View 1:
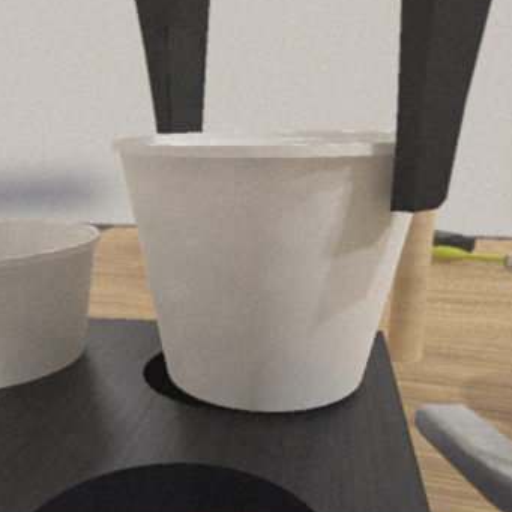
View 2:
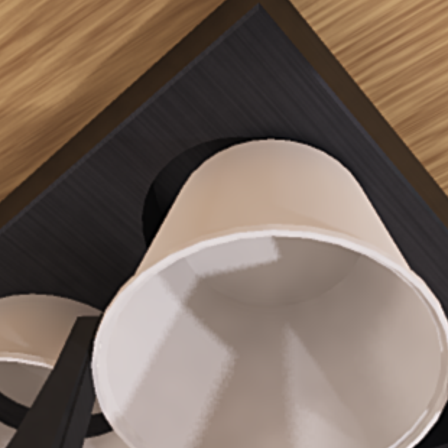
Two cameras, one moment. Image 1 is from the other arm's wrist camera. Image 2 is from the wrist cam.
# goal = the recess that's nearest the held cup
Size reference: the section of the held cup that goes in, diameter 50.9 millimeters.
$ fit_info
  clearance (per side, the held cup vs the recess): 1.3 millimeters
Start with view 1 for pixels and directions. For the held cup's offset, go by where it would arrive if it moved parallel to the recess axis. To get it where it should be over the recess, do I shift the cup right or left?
left
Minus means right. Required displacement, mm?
6.5 mm
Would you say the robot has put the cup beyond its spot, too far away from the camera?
No
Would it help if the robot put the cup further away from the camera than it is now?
Yes
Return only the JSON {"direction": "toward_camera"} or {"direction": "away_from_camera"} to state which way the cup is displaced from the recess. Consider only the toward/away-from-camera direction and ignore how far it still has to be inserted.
{"direction": "toward_camera"}
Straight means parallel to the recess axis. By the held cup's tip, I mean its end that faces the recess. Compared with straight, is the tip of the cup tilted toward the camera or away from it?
The tip is tilted 2° away from the camera.
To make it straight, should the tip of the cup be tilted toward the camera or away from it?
The tip should be tilted 2° toward the camera.
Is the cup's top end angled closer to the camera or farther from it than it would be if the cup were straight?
It's angled closer to the camera.
